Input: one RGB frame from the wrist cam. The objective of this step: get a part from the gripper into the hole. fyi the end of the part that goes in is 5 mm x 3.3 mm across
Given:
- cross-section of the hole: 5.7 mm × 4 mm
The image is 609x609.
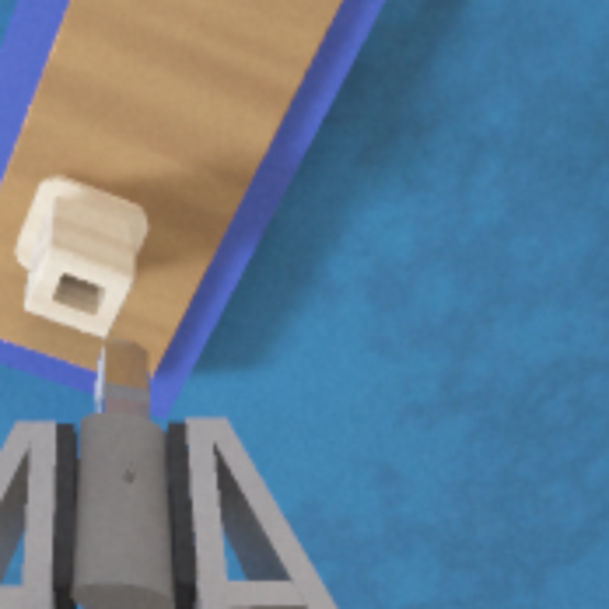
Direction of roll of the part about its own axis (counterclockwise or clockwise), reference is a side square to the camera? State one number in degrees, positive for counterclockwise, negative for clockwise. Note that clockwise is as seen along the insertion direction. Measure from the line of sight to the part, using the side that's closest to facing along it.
-13
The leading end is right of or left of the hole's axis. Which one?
Right
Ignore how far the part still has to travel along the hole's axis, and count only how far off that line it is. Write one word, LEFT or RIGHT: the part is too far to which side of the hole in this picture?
RIGHT
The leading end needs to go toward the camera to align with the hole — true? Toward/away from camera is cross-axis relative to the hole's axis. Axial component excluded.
Yes
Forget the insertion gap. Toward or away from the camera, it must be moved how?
Toward the camera
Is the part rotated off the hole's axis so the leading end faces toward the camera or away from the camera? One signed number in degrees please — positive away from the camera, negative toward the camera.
-6
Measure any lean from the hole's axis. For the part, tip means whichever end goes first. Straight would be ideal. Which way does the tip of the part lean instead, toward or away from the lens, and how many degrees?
Toward the lens, 6°
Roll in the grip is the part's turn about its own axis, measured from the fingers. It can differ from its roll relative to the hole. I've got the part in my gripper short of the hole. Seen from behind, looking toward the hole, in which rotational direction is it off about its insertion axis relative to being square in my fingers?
Clockwise
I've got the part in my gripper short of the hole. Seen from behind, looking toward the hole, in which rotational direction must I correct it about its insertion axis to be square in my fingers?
Counter-clockwise
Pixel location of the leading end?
[123, 345]
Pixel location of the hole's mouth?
[79, 294]
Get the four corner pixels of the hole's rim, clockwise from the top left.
[62, 271], [108, 288], [95, 316], [50, 300]
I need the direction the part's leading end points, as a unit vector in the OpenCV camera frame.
[-0.02, -0.62, 0.78]
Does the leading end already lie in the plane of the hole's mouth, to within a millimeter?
No
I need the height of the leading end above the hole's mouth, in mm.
10 mm
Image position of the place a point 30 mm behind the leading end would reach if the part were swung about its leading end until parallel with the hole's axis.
[128, 522]
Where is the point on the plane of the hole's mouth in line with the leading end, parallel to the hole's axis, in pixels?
[121, 303]
